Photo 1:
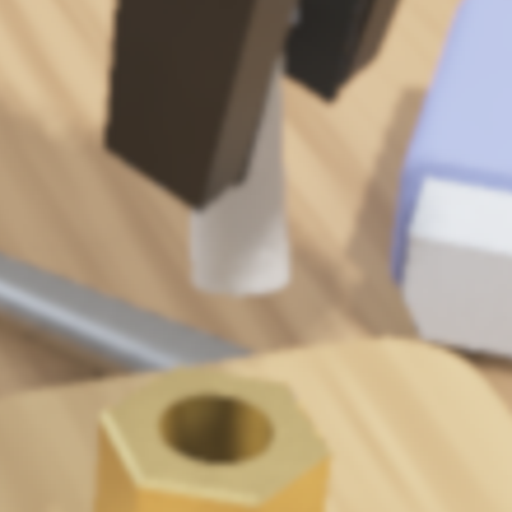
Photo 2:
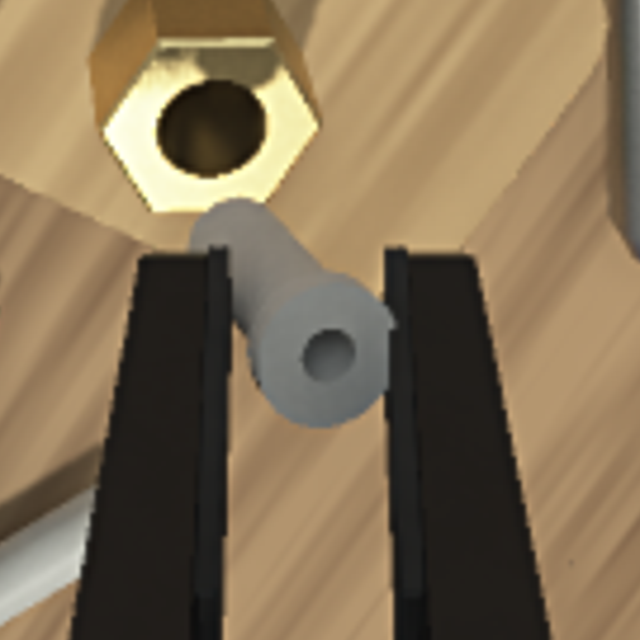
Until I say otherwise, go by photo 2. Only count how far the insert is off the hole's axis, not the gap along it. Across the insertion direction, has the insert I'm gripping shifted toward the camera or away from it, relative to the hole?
It has shifted away from the camera.
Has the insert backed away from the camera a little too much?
Yes
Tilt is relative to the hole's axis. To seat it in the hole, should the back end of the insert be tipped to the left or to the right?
left
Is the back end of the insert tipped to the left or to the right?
right
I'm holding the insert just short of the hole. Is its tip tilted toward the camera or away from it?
Away from the camera.
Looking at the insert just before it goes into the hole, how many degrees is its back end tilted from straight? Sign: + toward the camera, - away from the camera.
+13°
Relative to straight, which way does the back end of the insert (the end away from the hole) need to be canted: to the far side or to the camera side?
Far side
